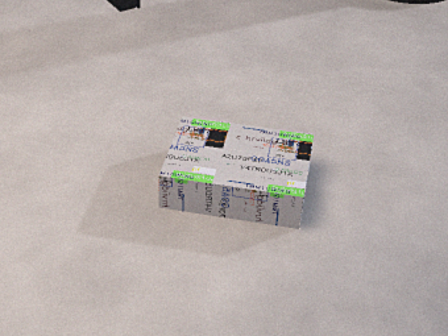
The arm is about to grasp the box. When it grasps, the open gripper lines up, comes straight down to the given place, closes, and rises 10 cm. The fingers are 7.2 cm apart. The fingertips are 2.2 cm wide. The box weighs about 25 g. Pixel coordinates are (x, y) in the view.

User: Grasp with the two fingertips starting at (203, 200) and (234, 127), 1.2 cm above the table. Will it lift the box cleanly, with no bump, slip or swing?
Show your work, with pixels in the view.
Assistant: Way in: clear.
The fingers overlap it by 1.0 cm from their tips.
Width at the pads: 5.8 cm
Once gripped, the pads press on it head-on.
Weight: about 25 g
Center of mass: (238, 170), 1.1 cm horizontally from the middle of where it's gripped
The pads can hold that.
Answer: Yes.
